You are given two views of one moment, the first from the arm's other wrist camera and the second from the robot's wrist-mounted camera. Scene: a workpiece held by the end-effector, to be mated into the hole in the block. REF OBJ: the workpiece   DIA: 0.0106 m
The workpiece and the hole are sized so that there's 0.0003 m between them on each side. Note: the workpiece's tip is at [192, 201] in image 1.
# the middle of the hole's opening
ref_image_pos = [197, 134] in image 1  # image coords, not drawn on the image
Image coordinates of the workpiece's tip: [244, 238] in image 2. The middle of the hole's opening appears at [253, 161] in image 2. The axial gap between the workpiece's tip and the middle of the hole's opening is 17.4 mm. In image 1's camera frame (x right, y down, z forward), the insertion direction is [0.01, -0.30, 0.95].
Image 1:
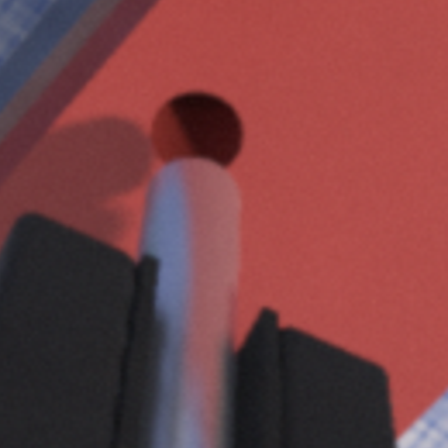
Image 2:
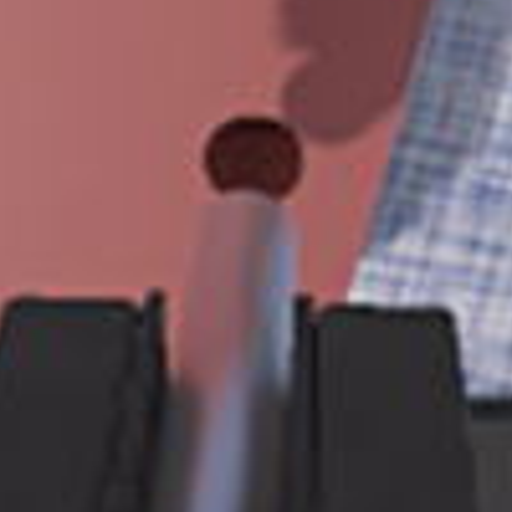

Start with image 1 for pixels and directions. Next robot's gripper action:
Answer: It's lined up and straight, so guide it straight in.
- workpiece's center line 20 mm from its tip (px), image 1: [184, 296]
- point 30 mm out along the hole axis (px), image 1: [185, 259]
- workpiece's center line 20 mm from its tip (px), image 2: [234, 346]
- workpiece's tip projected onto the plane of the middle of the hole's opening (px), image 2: [252, 162]
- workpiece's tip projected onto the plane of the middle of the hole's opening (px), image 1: [198, 134]
